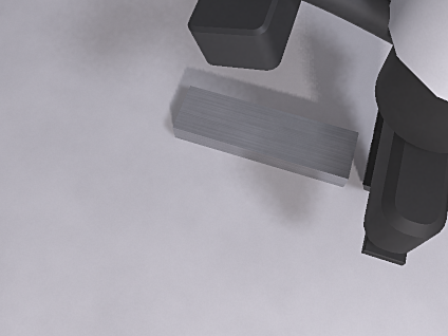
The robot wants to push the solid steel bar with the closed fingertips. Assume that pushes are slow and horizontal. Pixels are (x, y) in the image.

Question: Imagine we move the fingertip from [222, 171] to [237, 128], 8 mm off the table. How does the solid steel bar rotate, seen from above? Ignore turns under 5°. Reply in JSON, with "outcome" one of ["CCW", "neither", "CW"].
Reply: {"outcome": "CW"}
